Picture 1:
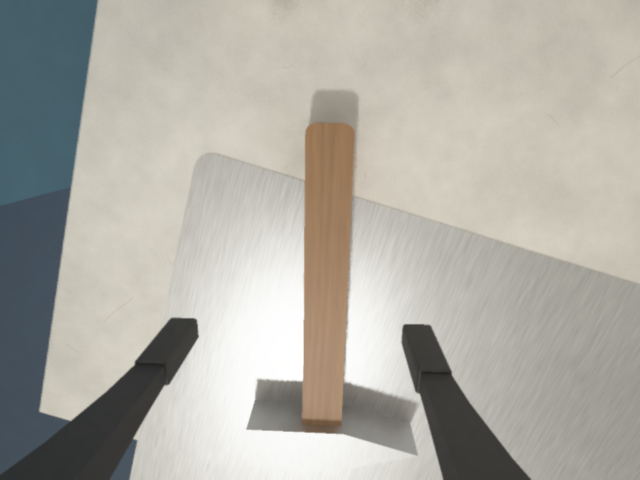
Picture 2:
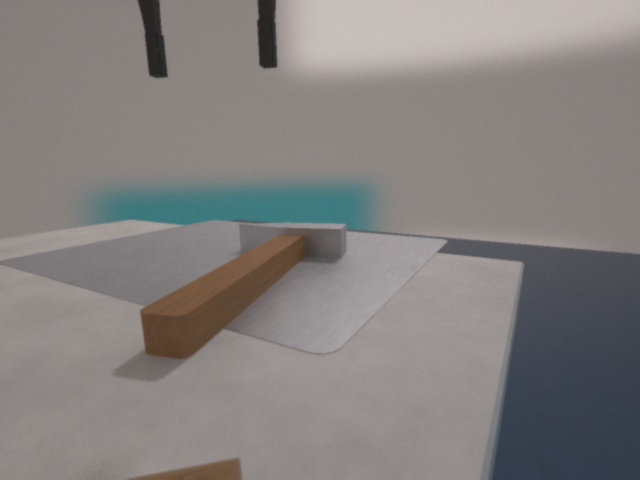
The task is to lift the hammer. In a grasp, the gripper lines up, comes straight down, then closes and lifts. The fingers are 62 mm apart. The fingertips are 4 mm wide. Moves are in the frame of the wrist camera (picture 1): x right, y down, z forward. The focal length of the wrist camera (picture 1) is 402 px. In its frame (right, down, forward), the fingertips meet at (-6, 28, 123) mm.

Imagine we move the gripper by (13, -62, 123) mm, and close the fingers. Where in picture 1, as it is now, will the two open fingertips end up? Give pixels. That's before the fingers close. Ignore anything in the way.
(279, 183) and (381, 184)

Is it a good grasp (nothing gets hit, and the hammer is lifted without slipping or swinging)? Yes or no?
No

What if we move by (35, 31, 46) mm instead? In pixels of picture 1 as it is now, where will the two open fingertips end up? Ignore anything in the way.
(315, 378) and (464, 383)

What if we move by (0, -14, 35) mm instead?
(225, 272) and (383, 275)
